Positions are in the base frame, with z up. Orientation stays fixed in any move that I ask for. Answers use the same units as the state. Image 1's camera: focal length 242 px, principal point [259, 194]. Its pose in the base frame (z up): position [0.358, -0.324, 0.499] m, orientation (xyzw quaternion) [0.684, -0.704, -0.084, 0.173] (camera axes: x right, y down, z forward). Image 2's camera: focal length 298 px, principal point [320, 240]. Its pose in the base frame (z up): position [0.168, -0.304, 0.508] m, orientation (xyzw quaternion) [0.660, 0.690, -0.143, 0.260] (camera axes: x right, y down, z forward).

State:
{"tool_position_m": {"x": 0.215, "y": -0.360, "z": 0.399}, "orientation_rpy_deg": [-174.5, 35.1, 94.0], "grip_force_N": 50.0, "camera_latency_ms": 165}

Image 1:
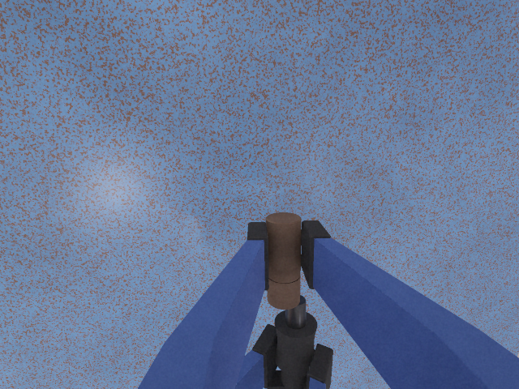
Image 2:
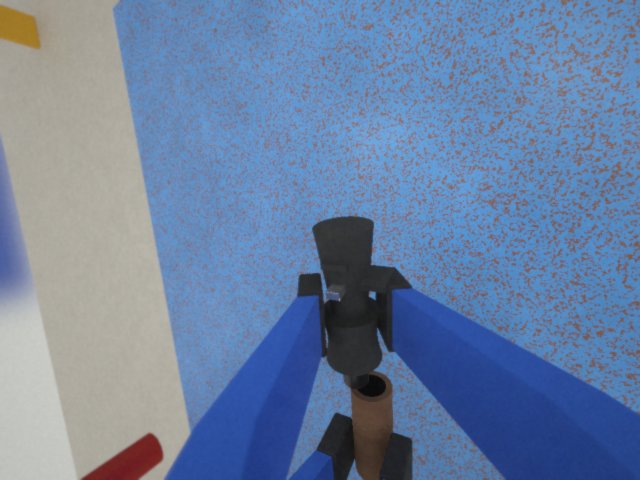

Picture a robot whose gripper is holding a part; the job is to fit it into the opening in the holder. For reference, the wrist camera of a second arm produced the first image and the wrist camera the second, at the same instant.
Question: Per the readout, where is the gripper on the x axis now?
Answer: 0.215
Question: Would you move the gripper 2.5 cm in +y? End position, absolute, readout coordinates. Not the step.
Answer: {"x": 0.215, "y": -0.335, "z": 0.399}
